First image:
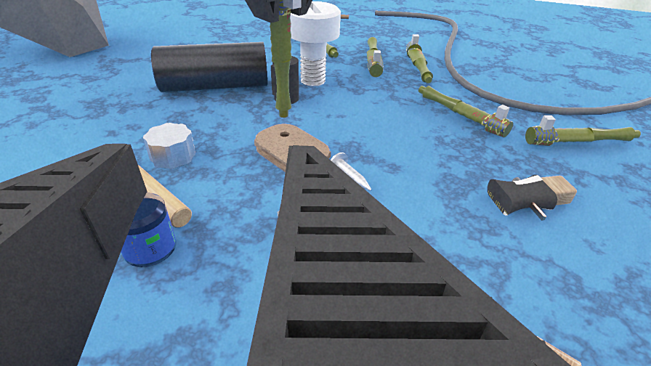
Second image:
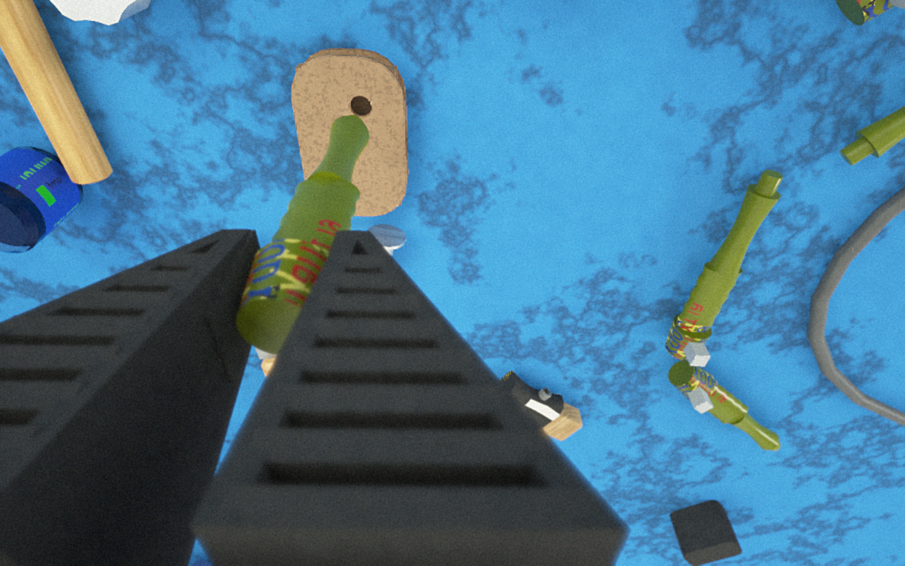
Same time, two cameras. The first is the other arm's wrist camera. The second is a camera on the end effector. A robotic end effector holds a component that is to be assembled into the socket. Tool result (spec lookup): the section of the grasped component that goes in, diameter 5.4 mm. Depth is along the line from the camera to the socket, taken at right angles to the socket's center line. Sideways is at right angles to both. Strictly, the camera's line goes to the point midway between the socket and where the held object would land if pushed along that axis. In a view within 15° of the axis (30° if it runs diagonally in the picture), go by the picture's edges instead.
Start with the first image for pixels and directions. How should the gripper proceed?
It's lined up and straight, so push it straight in.
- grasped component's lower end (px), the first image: (283, 115)
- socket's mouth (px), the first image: (284, 134)
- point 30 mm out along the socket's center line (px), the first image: (282, 87)
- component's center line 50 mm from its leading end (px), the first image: (280, 27)
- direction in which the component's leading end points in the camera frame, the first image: [-0.03, 0.77, 0.64]
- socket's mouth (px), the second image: (360, 107)
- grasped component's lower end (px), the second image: (353, 125)
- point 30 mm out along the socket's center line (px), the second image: (341, 156)
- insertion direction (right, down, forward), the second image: [0.01, -0.63, 0.78]
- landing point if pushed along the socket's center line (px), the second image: (360, 106)
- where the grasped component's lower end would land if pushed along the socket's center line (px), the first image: (284, 133)
